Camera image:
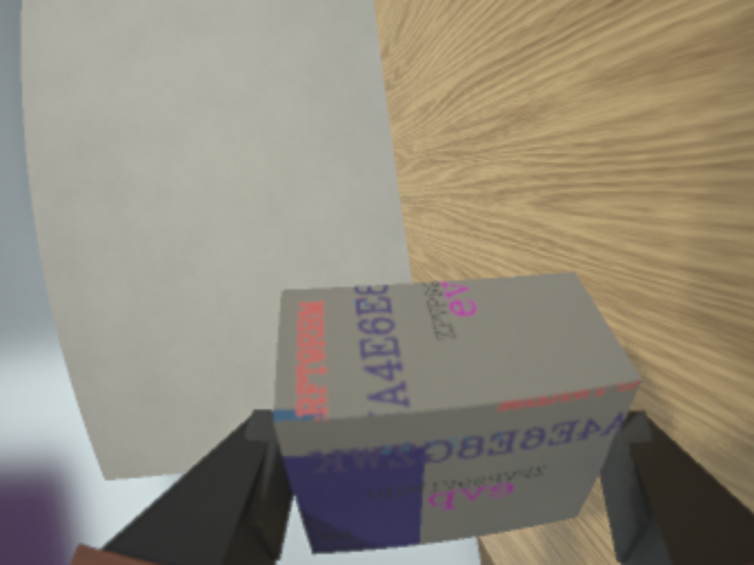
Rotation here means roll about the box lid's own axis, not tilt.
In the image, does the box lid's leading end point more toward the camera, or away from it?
away

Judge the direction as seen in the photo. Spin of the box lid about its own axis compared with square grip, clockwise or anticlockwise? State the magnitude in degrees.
clockwise, 4.5°

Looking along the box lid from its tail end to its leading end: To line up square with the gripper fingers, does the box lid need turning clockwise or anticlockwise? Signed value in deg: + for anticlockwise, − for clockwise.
4.5

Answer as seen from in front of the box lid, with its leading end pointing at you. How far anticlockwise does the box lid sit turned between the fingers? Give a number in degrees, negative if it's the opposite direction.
4.5

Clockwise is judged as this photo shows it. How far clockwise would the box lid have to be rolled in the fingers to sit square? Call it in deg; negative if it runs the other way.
-4.5
